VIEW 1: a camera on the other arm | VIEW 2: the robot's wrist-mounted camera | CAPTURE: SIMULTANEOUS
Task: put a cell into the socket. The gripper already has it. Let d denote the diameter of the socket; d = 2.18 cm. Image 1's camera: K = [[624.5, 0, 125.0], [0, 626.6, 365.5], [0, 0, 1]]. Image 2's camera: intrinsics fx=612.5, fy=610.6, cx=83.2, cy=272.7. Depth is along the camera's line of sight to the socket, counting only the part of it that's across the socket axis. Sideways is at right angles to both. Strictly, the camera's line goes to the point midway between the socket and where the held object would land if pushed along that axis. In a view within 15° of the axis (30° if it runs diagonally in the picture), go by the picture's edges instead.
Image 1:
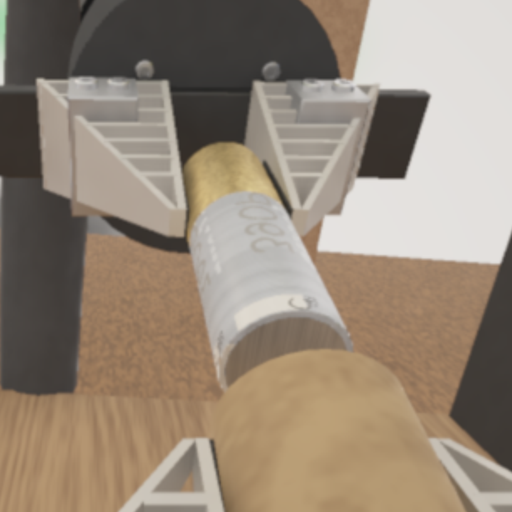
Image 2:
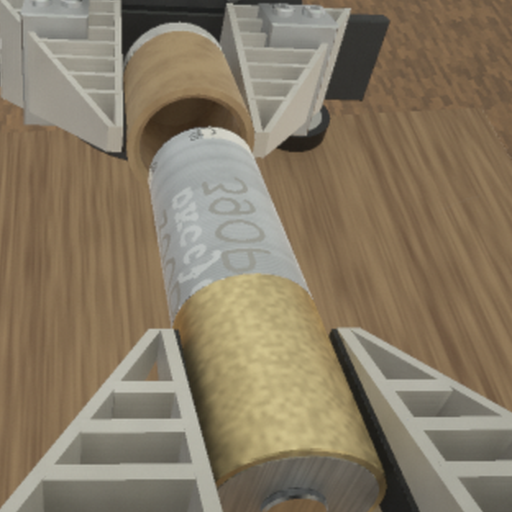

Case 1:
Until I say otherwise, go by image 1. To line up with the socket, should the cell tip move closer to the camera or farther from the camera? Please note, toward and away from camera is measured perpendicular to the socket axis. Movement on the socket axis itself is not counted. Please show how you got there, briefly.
Image 1: tip at [285, 367], socket at [306, 425]
Image 2: tip at [200, 173], socket at [190, 147]
Let g be the gap along the axis, d the offset away from image 1's camera, and s the offset to the right in image 1
s ≈ -0.4 mm
In image 1 it looks 9.3 mm out along the axis: 0.74 g - 0.68 d = 9.3
In image 2 it looks 5.5 mm out along the axis: 0.5 g + 0.65 d - 0.58 s = 5.5
Solving: g = 11.7 mm, d = -0.9 mm
=> farther
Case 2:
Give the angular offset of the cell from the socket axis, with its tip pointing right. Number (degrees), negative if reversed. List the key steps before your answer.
Tip at [285, 367]
50 mm back along its center line: [234, 222]
If it were straight, that would be at [240, 219]
The difference has a component of 6.6 px left
At about 4.74 px/mm, that's 6.6 / 4.74 = 1.4 mm
Its rear end leans asin(1.4 / 50) = 2° that way, so its tip points right
=> +2
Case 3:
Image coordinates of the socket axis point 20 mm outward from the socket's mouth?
[279, 339]
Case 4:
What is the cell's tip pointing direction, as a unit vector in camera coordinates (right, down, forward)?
[0.02, 0.63, -0.78]
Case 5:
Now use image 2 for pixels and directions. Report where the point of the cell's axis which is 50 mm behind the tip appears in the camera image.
[254, 367]
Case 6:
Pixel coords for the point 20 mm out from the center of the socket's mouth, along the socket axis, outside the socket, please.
[202, 199]
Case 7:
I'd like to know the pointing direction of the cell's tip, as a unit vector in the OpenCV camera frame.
[-0.01, -0.66, 0.75]
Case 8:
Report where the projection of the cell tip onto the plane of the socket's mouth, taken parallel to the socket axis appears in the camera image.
[193, 144]
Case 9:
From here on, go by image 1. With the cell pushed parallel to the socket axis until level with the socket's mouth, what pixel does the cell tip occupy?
[302, 421]
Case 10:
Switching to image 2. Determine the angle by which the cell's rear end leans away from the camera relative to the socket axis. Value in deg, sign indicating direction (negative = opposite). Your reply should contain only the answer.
+1
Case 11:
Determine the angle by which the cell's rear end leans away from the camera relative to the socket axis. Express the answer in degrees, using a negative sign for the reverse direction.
+1
